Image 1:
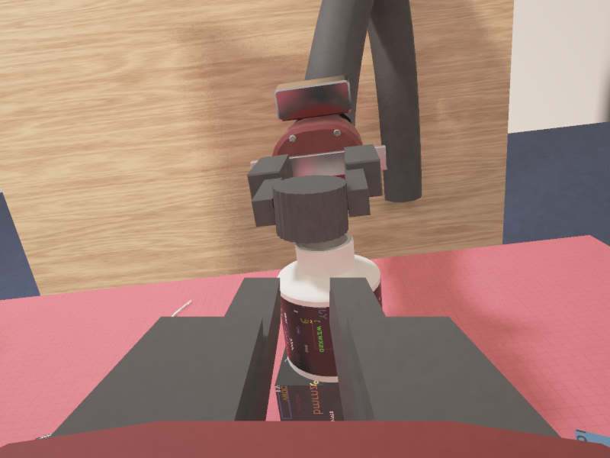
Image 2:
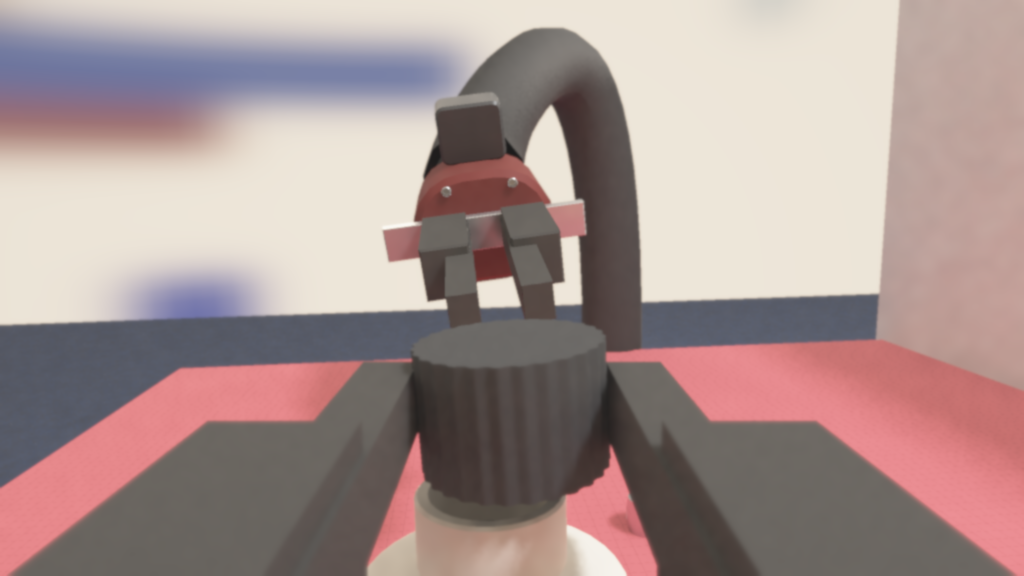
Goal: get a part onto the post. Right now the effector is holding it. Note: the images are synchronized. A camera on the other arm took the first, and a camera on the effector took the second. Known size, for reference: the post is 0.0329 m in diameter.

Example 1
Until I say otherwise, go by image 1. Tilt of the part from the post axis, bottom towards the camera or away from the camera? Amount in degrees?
towards, 0.1°
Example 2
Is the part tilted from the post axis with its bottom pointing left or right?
left
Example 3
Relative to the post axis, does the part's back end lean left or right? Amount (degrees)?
right, 2.7°
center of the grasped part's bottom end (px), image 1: (312, 230)
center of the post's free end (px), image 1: (323, 239)
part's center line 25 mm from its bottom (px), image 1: (309, 186)
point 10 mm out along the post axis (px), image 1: (322, 223)
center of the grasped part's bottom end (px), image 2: (516, 459)
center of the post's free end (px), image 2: (490, 489)
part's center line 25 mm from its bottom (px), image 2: (508, 347)
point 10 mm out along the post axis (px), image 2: (489, 445)
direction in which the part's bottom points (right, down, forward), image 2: [0.07, 0.98, 0.16]
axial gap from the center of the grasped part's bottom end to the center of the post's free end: 0.65 cm
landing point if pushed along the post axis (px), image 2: (516, 488)
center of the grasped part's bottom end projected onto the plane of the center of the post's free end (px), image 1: (313, 240)
